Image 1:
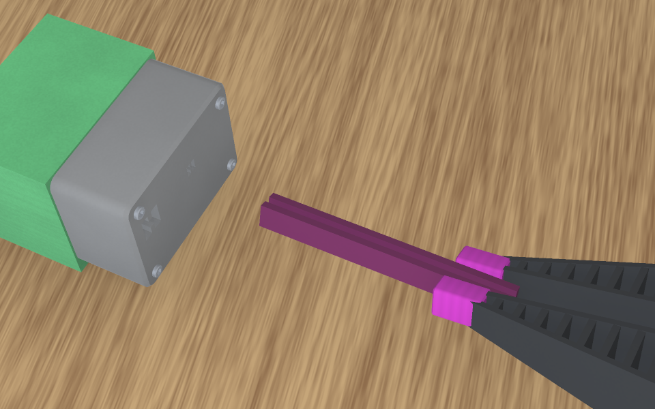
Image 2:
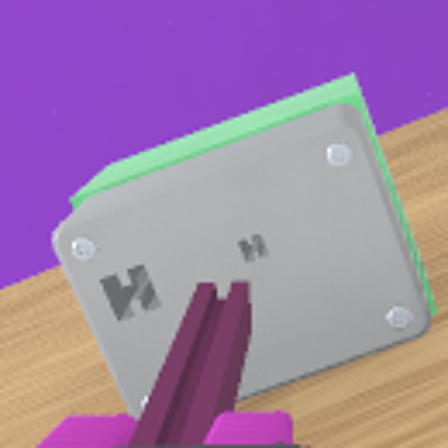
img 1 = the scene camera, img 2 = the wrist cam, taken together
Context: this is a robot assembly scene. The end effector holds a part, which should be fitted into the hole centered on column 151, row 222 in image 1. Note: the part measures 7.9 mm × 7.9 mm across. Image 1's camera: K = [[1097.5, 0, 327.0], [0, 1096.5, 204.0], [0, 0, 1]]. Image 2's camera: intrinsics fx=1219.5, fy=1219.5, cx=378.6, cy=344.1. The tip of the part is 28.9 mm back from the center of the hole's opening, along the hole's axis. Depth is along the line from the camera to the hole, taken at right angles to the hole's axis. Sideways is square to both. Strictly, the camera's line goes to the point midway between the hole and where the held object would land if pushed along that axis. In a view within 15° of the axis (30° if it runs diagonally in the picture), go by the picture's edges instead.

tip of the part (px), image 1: [266, 209]
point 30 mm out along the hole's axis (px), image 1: [236, 256]
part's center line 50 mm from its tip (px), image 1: [414, 266]
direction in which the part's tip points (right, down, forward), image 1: [-0.89, -0.34, 0.30]
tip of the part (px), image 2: [225, 306]
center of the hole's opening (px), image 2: [130, 293]
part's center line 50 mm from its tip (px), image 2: [188, 420]
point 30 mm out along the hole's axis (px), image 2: [100, 342]
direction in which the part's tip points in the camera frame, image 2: [-0.03, -0.30, 0.95]
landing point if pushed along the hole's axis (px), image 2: [239, 263]
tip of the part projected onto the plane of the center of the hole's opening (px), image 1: [186, 178]
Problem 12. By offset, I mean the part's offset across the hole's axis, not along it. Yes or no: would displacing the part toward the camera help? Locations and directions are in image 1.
Yes
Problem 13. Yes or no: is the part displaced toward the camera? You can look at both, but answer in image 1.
No
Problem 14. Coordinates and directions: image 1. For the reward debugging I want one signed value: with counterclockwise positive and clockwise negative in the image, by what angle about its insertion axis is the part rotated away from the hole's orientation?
-19°
